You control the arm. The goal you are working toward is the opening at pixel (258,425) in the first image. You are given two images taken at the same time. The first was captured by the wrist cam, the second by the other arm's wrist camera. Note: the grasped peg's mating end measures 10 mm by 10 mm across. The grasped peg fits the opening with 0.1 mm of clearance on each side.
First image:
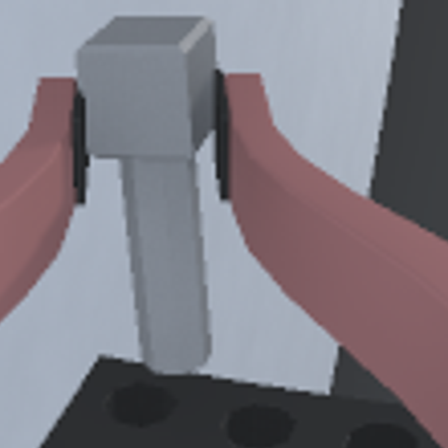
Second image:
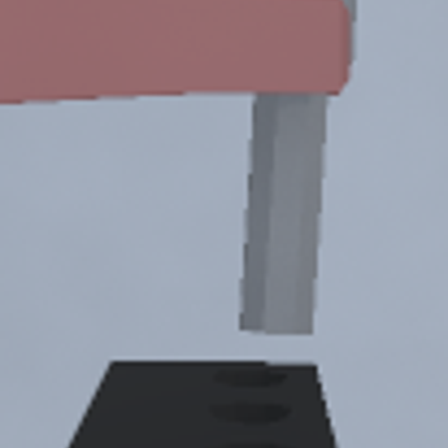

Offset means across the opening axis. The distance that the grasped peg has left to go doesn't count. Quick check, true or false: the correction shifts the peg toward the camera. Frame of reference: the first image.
True
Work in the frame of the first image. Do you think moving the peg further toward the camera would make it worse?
No
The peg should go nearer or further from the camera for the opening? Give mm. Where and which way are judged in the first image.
Nearer, 7.0 mm.
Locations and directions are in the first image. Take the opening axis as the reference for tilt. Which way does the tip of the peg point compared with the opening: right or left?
Right
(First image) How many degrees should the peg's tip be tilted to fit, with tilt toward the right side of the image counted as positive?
-4°
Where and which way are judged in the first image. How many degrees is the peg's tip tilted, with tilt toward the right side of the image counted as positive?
4°
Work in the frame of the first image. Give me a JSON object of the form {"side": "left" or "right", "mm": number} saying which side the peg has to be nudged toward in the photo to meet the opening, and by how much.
{"side": "right", "mm": 12.4}
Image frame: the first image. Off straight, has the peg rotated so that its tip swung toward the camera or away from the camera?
Toward the camera
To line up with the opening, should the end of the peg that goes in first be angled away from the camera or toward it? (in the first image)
away
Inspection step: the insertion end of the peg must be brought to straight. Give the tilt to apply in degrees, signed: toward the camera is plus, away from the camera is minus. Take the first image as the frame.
-4°
